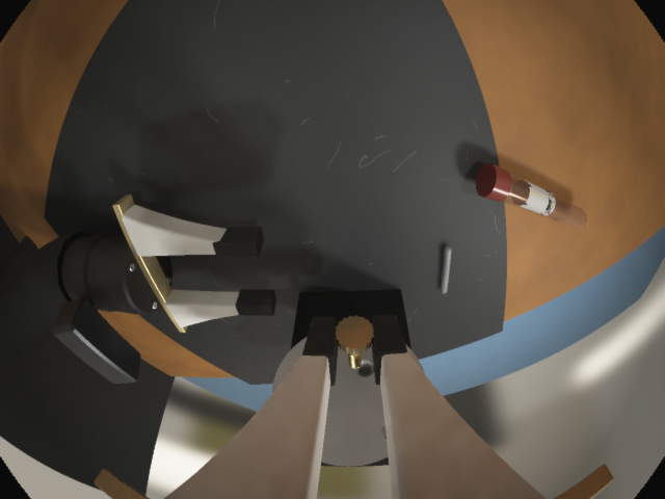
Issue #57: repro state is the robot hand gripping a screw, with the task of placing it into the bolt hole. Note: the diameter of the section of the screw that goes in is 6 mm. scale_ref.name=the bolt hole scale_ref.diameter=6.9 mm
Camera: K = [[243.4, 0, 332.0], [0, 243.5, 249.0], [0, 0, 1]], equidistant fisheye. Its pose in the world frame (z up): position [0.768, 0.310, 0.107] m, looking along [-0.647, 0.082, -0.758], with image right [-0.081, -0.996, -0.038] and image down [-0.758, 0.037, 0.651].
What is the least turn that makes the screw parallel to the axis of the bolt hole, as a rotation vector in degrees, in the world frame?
[0, 0, 0]

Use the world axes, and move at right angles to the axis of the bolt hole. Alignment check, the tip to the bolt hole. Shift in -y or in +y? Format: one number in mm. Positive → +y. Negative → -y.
-5

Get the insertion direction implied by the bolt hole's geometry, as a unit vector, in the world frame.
[-1.00, 0.00, 0.00]
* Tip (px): (355, 363)
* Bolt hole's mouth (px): (365, 368)
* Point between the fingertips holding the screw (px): (354, 331)
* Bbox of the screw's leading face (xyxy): [348, 357, 361, 368]
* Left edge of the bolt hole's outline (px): (358, 368)
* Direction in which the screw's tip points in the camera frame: [0.08, 0.76, 0.65]
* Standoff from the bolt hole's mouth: 7 mm
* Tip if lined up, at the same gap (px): (365, 363)
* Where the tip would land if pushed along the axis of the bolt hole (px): (355, 368)
